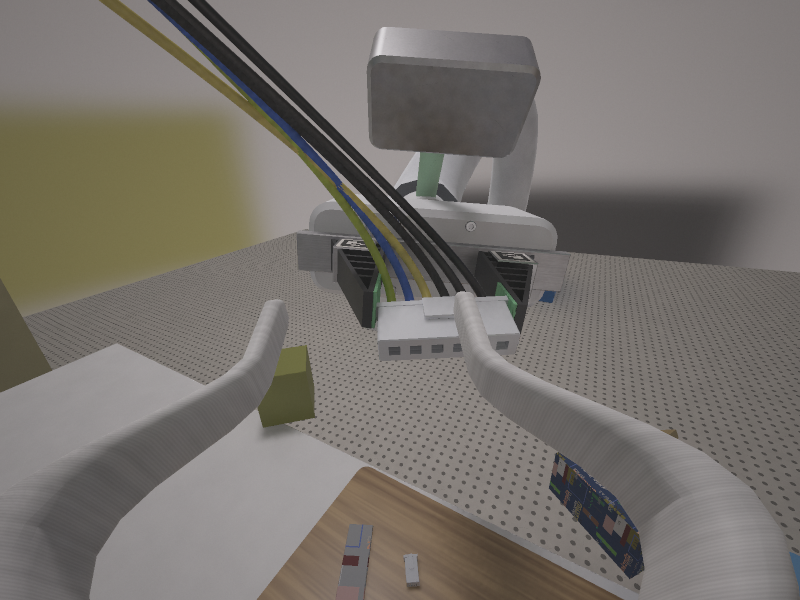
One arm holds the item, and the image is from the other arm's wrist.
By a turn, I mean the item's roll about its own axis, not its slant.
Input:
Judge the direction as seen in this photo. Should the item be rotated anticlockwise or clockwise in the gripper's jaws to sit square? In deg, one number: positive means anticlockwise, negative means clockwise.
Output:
-5.9

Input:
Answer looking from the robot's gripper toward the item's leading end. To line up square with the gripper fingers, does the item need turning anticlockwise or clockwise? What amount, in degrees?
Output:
Anticlockwise, 5.9 deg

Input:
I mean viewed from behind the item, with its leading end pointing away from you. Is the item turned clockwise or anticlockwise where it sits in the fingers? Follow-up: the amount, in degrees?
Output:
Clockwise, 5.9 deg
